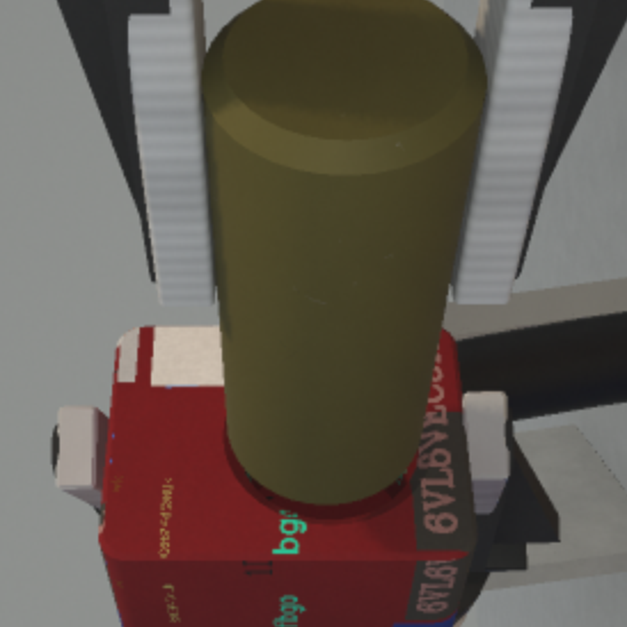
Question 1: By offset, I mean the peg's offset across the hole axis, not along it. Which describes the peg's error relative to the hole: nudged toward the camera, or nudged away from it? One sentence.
It's nudged toward the camera.

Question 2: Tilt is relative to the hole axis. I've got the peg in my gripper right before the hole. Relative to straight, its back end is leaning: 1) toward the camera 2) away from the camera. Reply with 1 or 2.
1

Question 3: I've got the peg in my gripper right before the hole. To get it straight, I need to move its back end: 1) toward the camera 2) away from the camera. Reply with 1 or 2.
2

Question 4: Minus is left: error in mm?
-1 mm

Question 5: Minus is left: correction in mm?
1 mm
